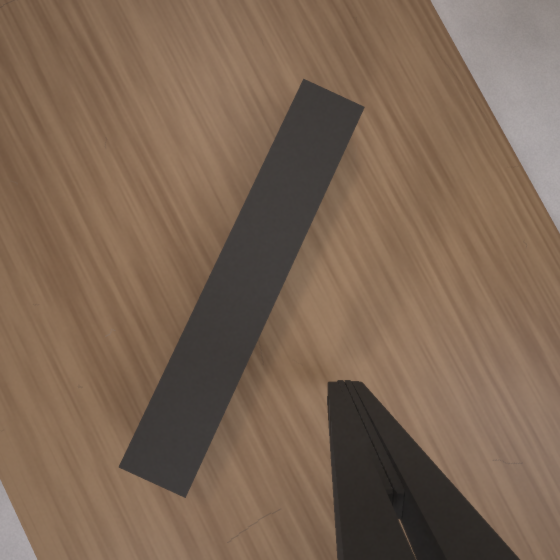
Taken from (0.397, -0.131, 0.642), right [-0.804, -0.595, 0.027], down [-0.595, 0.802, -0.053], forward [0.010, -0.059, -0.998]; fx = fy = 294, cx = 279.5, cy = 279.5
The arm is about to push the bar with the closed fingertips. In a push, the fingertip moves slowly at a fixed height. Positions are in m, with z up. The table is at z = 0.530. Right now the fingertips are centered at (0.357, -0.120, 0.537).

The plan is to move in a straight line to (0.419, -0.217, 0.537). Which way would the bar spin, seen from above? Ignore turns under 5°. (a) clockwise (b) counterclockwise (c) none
c
